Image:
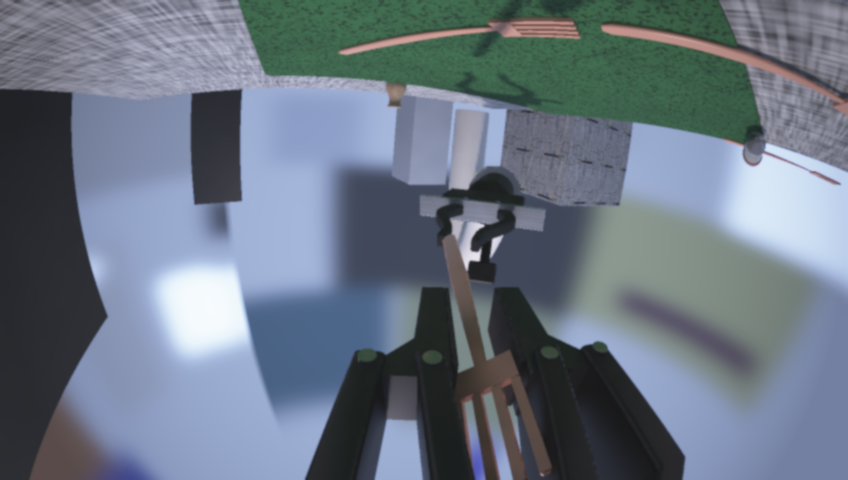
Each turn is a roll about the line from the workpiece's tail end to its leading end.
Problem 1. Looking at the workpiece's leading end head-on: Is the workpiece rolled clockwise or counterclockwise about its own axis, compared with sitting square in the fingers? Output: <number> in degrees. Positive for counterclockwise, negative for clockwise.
-30
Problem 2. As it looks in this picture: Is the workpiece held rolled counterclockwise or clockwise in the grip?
counterclockwise
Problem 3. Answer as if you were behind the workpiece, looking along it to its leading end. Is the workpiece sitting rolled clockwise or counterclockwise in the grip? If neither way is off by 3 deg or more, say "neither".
counterclockwise
